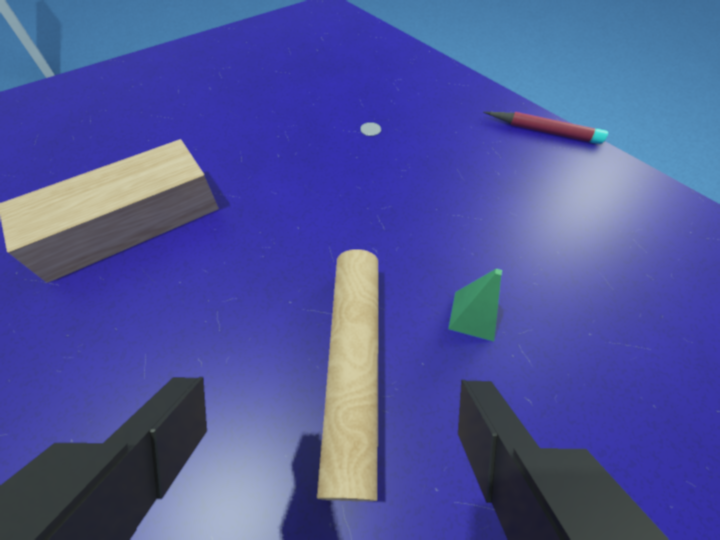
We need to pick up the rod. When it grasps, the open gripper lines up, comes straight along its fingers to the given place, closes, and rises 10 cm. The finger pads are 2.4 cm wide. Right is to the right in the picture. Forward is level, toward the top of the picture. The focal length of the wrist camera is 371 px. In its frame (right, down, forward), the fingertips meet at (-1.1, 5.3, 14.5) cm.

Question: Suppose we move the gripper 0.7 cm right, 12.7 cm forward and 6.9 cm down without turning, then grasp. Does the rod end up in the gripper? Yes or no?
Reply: No

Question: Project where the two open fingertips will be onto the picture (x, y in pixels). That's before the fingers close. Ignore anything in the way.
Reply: (286, 252) and (421, 254)

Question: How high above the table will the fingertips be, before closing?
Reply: 3.9 cm
